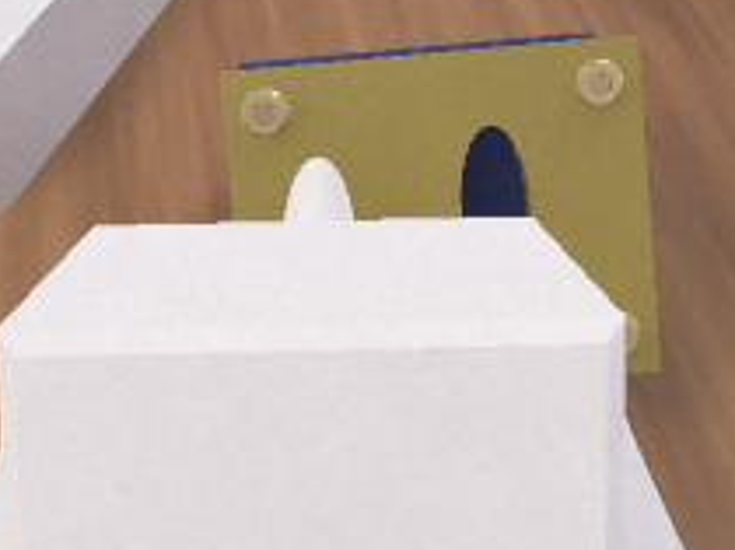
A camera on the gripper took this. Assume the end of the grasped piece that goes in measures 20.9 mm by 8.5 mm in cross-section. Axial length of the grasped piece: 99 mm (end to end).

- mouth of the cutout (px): [496, 208]
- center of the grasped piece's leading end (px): [319, 244]
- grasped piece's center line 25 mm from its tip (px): [319, 290]
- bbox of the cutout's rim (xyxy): [461, 126, 531, 288]
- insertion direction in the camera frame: [0.01, -0.10, 1.00]
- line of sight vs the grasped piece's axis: 11°
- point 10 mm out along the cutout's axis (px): [504, 218]
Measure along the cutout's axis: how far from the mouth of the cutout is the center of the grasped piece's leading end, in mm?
Can't tell exactly from nearly end-on: roughly 6 to 24 mm. A look from the side would settle it.
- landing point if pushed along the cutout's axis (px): [322, 228]
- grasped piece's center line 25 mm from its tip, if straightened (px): [312, 282]
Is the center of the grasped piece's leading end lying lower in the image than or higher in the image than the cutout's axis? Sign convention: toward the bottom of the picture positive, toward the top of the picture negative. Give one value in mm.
3
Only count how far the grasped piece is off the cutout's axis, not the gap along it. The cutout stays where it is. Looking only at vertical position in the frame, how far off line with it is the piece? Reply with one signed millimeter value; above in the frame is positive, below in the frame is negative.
-3 mm
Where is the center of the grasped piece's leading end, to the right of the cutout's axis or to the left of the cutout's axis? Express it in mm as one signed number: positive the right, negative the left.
-22
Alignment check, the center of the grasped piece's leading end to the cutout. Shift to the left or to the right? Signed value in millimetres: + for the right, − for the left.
22
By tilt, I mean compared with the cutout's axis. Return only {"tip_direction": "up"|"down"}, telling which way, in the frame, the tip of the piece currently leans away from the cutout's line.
{"tip_direction": "up"}
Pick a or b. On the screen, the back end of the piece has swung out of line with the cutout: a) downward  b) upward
a
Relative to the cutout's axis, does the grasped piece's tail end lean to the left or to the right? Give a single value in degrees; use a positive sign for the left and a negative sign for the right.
-2
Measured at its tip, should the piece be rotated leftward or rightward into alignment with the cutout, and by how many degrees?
Rightward, 2°
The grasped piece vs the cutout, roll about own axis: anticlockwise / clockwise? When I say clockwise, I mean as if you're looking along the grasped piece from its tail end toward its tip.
clockwise
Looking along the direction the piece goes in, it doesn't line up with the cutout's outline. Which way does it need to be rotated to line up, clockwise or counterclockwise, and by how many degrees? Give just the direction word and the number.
counterclockwise 4
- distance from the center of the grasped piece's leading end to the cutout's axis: 22 mm
